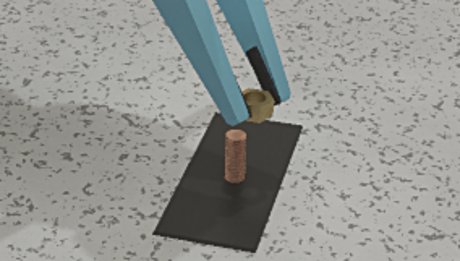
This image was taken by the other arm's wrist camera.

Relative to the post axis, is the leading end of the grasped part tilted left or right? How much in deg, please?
2 degrees left

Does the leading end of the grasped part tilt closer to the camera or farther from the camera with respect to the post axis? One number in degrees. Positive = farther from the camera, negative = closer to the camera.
-2

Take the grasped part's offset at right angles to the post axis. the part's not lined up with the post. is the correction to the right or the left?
to the left

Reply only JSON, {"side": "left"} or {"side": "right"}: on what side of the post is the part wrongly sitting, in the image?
{"side": "right"}

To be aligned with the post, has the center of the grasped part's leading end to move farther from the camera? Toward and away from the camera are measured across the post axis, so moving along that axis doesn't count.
no

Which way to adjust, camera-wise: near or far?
Near.

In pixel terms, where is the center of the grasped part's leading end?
(253, 113)

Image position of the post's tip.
(235, 134)

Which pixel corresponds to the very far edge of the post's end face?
(236, 129)

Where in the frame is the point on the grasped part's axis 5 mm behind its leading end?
(254, 101)

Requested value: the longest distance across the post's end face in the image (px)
20

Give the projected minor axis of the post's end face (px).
11

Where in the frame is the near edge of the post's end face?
(235, 140)

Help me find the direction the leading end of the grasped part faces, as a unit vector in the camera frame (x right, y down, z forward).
[-0.05, 0.74, 0.67]

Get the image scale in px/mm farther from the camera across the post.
1.4

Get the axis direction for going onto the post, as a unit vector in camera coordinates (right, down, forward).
[-0.01, 0.72, 0.70]

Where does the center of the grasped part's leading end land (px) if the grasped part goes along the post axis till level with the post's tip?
(252, 131)
